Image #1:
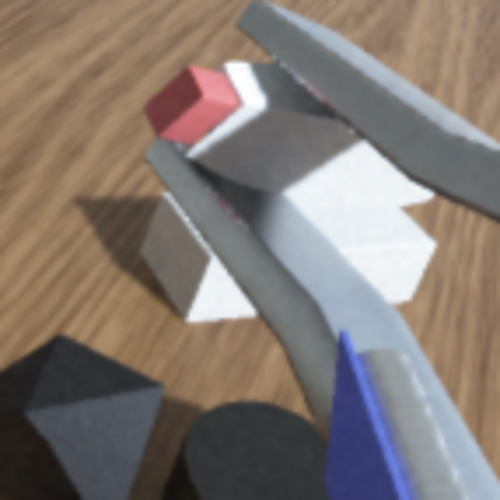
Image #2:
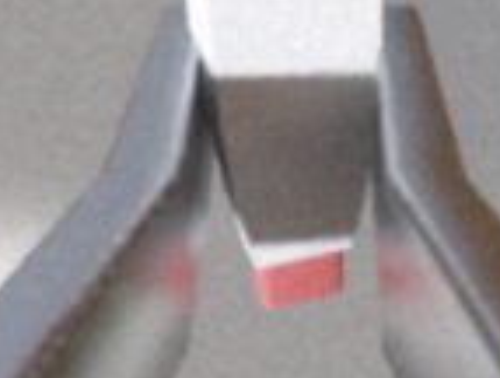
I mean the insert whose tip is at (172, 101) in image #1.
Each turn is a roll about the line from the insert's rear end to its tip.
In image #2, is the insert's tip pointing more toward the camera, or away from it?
away
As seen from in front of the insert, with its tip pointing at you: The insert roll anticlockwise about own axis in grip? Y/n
no
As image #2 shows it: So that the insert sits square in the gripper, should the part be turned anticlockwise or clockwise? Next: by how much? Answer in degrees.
clockwise, 17°
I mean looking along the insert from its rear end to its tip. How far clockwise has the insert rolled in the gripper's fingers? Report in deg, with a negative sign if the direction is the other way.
-17
